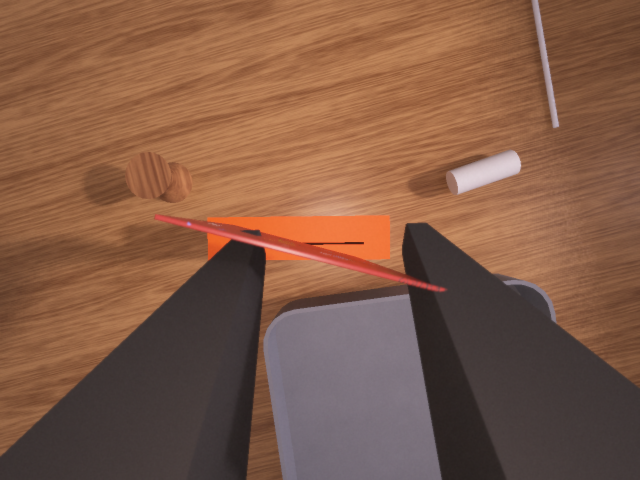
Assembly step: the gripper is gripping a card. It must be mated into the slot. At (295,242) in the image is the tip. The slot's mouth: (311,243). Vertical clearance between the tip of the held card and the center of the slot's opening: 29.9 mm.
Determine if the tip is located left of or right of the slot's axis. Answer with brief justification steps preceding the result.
Tip at (295,242), slot at (311,243)
Gap along the axis ≈ 29.9 mm
Pushed straight in, it lands at (302,239)
Its miss has a component of 9.4 px left
Scale that way ≈ 1.91 px/mm
Offset = 9.4 / 1.91 = 4.9 mm
Answer: Left
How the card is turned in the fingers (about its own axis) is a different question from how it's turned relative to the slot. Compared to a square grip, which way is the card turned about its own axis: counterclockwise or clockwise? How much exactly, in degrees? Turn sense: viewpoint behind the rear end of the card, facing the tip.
17° clockwise
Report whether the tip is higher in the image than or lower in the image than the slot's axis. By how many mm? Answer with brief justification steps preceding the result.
Tip at (295,242), slot at (311,243)
Gap along the axis ≈ 29.9 mm
Pushed straight in, it lands at (302,239)
Its miss has a component of 3.8 px up in the image
Scale that way ≈ 1.92 px/mm
Offset = 3.8 / 1.92 = 2.0 mm
Answer: 2.0 mm higher
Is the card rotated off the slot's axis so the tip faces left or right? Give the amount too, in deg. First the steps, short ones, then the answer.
Tip at (295,242)
50 mm back along its center line: (300,247)
If it were straight, that would be at (276,248)
The difference has a component of 23.7 px right
At about 3.51 px/mm, that's 23.7 / 3.51 = 6.8 mm
Its rear end leans asin(6.8 / 50) = 8° that way, so its tip points left
Answer: 8° left
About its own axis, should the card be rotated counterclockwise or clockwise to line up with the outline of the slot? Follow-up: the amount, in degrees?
15° counterclockwise
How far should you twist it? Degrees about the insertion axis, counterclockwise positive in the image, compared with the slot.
+15
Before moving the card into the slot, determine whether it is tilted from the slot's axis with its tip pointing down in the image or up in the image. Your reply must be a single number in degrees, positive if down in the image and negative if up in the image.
0
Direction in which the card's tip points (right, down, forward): [-0.10, -0.02, 0.99]
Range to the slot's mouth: 17.5 cm
